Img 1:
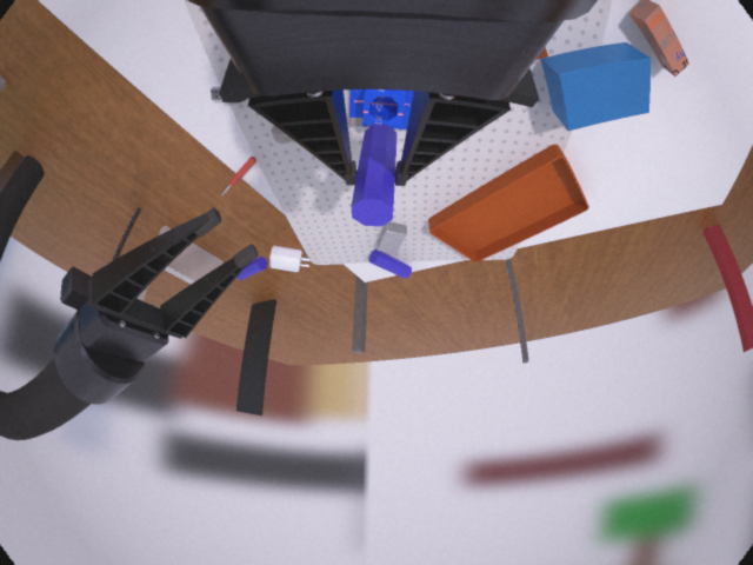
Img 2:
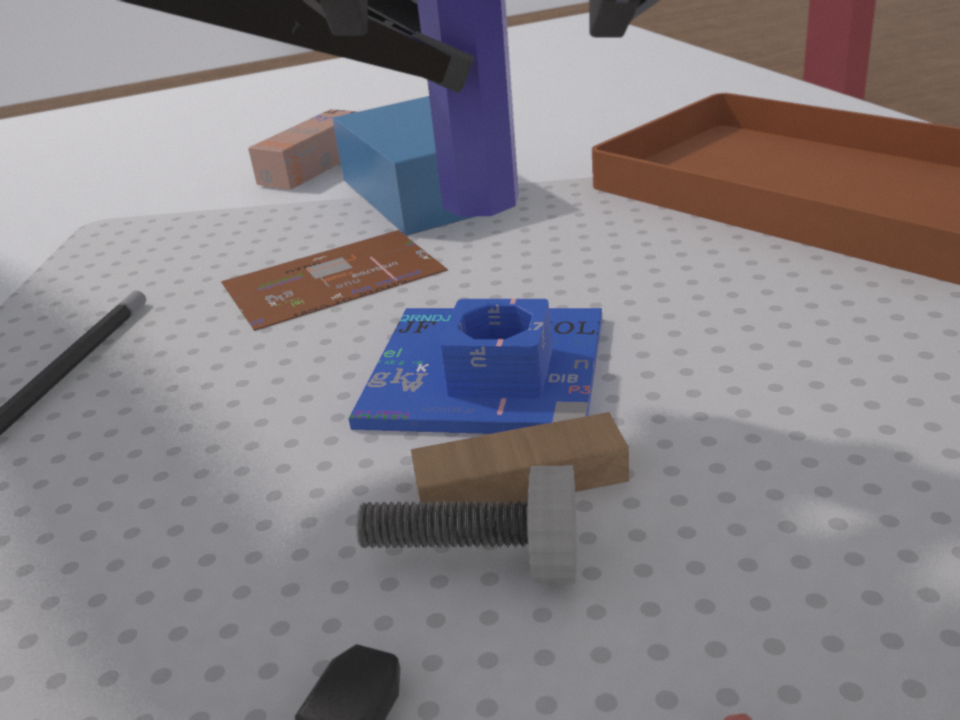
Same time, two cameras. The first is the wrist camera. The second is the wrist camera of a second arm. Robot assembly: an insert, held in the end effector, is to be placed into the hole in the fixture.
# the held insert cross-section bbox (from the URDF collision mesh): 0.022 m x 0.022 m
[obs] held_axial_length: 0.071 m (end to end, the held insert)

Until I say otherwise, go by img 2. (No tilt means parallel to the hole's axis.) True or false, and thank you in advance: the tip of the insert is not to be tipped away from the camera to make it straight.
True
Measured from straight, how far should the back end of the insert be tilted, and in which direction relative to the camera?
3°, away from the camera
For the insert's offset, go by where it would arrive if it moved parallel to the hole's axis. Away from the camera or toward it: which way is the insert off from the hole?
toward
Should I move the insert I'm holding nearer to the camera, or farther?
I should move it farther.
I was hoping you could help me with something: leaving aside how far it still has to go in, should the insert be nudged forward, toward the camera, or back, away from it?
back
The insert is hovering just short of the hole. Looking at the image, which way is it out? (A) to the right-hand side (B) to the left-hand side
B
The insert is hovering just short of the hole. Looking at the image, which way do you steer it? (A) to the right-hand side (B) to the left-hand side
A
